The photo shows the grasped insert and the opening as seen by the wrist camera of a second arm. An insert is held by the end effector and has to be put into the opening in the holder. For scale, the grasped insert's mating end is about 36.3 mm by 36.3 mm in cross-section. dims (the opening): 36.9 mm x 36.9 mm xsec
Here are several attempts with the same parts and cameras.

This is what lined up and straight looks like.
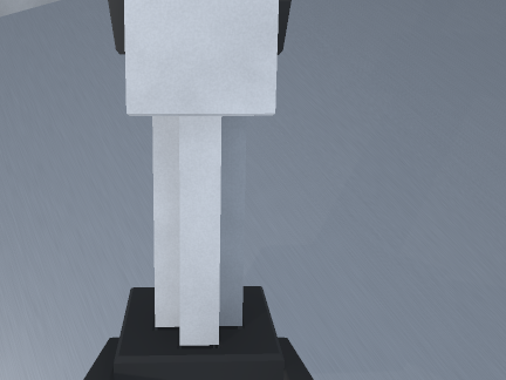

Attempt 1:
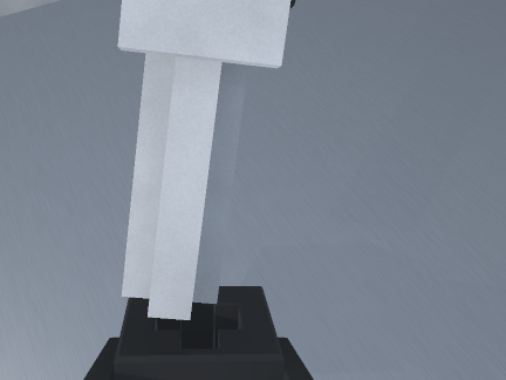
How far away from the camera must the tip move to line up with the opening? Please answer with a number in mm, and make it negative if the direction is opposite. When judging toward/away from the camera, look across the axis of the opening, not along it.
12.0
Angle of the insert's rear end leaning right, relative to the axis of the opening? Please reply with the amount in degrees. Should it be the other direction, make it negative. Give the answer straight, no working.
6
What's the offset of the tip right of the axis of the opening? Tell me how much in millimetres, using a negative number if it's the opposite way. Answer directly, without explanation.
-11.8
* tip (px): (169, 288)
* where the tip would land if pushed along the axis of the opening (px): (170, 335)
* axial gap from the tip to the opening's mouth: 20.8 mm

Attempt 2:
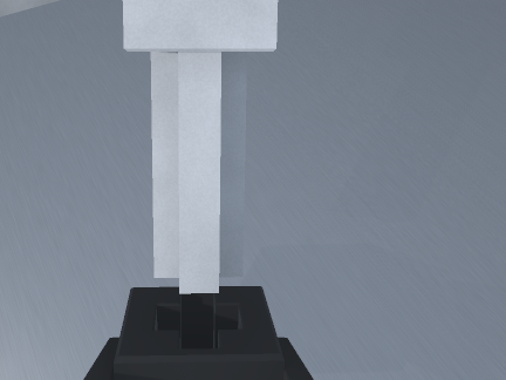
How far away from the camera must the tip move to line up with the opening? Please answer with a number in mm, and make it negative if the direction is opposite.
0.0
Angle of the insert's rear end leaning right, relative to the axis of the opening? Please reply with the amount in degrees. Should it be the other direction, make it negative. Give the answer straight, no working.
0
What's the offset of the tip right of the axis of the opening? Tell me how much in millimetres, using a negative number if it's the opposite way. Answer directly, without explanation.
-0.2
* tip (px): (198, 267)
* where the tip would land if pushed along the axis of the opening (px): (197, 315)
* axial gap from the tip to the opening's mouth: 22.6 mm

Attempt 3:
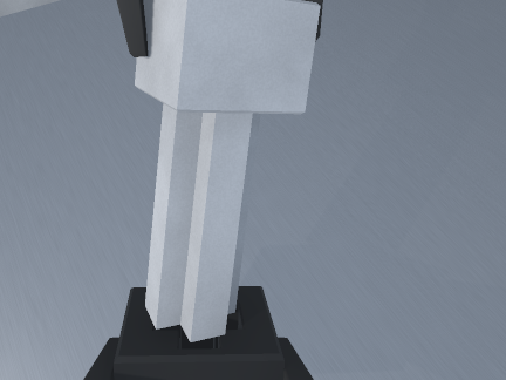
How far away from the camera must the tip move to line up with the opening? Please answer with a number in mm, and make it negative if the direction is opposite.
-0.2
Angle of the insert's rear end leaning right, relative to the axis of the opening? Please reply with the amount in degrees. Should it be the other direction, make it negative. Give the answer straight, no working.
6
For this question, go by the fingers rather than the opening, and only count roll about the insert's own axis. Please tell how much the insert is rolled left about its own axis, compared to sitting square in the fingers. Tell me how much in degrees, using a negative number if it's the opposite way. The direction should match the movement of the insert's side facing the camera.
-22
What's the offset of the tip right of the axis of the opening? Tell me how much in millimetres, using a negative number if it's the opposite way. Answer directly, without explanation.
-3.5
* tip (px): (190, 309)
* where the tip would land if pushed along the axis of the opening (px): (190, 315)
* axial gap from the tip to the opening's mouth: 3.1 mm

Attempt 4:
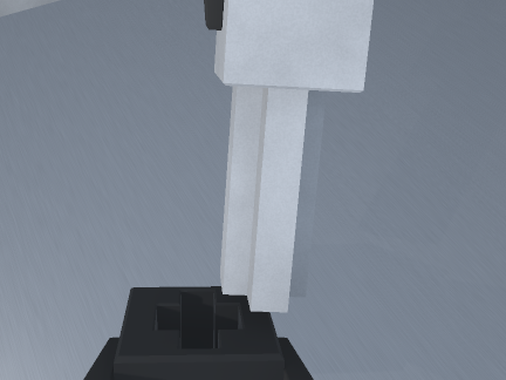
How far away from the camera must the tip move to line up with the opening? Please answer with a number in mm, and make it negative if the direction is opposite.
-10.7
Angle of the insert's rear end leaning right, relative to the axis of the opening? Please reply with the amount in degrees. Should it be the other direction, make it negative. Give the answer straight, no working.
3
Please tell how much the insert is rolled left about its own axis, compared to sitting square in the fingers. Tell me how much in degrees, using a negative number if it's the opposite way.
0
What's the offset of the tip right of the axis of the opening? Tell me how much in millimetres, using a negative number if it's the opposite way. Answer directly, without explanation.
27.6
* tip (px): (261, 285)
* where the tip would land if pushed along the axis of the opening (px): (260, 303)
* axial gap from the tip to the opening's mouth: 9.0 mm

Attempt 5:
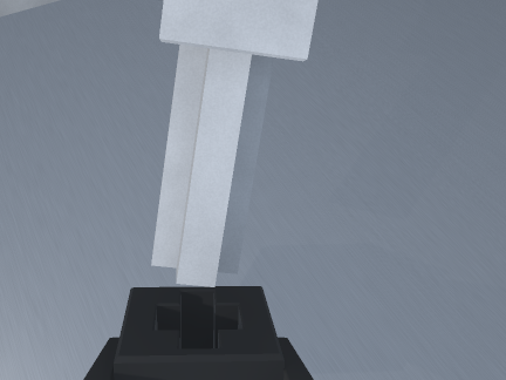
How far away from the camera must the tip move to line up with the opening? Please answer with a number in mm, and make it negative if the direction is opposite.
-3.6
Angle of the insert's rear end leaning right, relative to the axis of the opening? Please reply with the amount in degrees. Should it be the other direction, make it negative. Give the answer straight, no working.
8
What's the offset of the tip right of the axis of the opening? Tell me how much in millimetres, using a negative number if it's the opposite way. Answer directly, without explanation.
-1.9
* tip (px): (194, 259)
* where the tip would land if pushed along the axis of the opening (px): (193, 310)
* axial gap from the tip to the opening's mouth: 24.0 mm

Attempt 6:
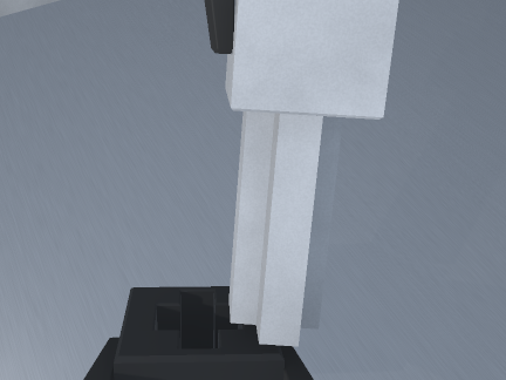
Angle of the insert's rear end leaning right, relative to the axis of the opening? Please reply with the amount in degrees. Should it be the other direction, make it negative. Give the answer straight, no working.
3
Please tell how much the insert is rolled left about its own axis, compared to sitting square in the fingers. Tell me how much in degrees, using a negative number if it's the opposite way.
13
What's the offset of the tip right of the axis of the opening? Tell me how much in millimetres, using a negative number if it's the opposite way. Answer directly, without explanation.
31.6
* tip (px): (271, 313)
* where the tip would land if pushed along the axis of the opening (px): (271, 318)
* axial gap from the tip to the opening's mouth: 2.0 mm

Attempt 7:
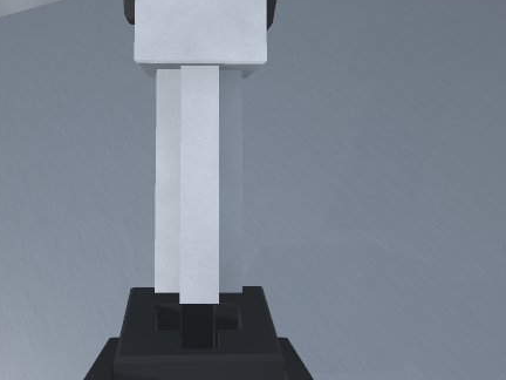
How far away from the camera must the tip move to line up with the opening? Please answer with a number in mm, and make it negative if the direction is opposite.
0.2
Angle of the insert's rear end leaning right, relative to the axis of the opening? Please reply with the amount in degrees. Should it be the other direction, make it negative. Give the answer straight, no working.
0
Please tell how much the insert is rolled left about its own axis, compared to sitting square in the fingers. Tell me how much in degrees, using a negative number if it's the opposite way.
0
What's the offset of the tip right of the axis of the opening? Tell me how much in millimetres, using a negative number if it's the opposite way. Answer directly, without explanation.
-0.1
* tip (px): (198, 285)
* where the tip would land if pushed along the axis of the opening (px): (198, 316)
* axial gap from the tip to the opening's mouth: 14.3 mm
